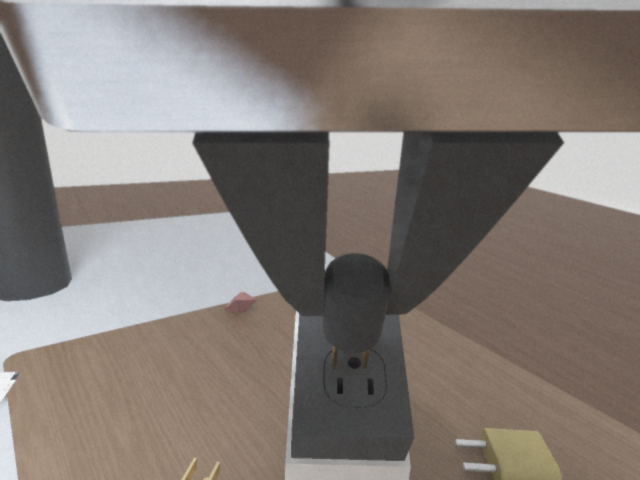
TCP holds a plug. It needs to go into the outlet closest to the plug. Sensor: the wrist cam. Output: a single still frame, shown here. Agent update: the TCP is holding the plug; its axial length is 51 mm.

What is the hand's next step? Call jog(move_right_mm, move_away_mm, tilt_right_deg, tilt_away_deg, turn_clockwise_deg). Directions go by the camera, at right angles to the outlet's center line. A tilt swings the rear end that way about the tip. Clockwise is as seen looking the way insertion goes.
jog(4.3, -9.0, 1, 1, 2)
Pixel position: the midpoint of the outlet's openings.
x=354, y=375
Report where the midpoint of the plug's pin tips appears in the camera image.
x=348, y=352
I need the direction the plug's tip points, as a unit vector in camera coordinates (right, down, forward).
[-0.04, 0.71, 0.71]
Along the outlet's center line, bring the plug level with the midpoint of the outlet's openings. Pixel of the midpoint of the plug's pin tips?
x=347, y=354
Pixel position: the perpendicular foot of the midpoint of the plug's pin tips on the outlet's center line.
x=355, y=372
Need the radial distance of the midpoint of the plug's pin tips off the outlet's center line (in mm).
10
